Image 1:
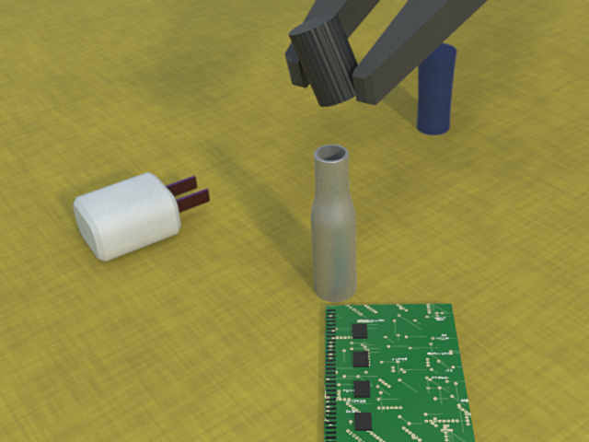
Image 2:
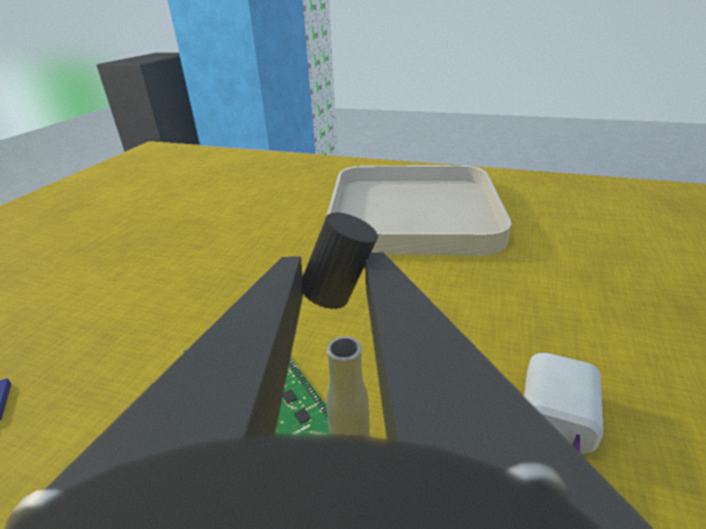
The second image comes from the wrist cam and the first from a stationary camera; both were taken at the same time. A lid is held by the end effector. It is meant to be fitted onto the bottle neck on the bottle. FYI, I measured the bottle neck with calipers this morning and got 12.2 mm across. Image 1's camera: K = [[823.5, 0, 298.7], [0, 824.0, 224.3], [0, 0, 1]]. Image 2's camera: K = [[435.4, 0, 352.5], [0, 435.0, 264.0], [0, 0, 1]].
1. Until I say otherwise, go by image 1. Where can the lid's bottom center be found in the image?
(342, 94)
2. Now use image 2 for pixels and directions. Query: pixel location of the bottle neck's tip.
(344, 347)
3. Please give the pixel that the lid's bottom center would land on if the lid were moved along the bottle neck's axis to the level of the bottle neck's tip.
(329, 347)
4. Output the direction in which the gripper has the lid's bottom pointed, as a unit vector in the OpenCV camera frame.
[-0.37, 0.81, 0.46]
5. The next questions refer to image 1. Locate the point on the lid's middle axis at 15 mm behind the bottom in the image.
(325, 53)
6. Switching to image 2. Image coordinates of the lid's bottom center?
(324, 292)
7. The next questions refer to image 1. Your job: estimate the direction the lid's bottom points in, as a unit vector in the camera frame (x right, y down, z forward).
[0.40, 0.83, 0.38]
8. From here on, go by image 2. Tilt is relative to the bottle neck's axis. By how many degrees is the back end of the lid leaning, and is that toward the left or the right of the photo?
24°, toward the right.
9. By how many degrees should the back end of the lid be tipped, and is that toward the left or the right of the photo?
24°, toward the left.
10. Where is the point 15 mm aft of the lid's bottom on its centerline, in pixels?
(340, 254)
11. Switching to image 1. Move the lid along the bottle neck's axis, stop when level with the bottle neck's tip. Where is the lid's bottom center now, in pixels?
(343, 157)
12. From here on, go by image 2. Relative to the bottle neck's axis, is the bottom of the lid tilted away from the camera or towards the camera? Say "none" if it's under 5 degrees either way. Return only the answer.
none
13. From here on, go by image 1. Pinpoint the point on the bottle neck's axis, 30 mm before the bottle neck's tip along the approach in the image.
(328, 75)
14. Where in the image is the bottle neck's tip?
(331, 153)
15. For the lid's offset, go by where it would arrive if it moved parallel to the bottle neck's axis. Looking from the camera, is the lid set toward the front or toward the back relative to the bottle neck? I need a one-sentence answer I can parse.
It is set toward the front.
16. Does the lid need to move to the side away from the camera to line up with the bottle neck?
Yes
